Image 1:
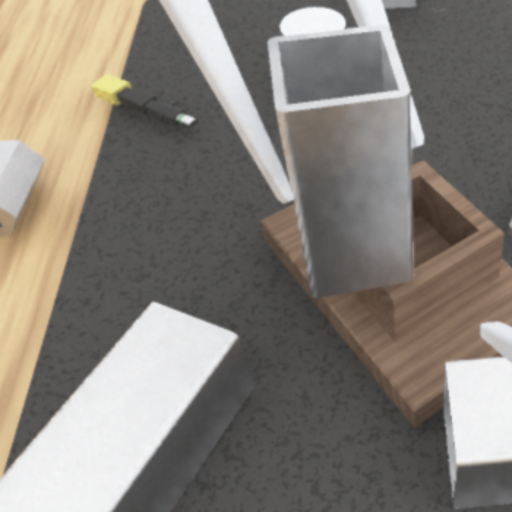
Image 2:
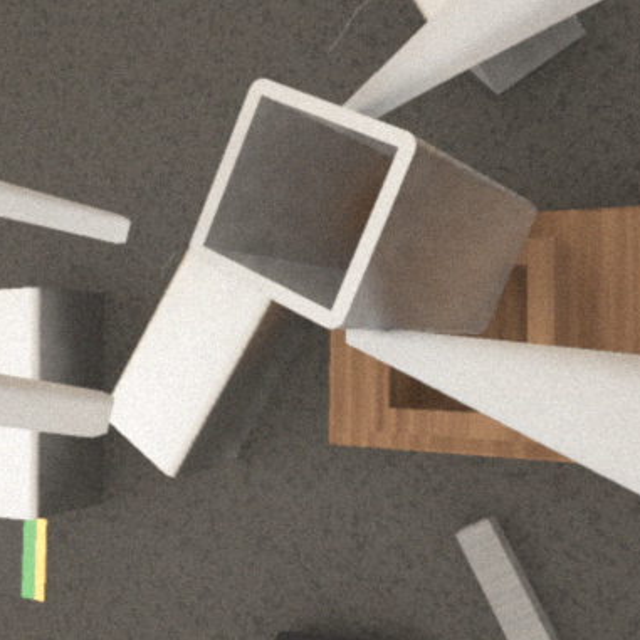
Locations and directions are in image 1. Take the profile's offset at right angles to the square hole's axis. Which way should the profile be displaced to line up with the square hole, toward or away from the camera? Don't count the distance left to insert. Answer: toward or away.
away

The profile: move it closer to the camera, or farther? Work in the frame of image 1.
Farther

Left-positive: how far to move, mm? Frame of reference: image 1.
-16.7 mm

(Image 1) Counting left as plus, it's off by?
16.7 mm

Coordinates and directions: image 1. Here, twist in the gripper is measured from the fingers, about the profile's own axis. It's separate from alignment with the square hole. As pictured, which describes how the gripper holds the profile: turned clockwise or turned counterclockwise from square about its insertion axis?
It's held turned clockwise from square.

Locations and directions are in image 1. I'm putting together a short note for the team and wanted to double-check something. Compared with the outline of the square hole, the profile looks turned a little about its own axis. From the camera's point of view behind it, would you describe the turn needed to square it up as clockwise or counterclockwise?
Counterclockwise

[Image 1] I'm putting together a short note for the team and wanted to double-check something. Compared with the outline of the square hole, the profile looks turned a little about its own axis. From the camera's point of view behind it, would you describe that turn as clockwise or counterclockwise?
Clockwise
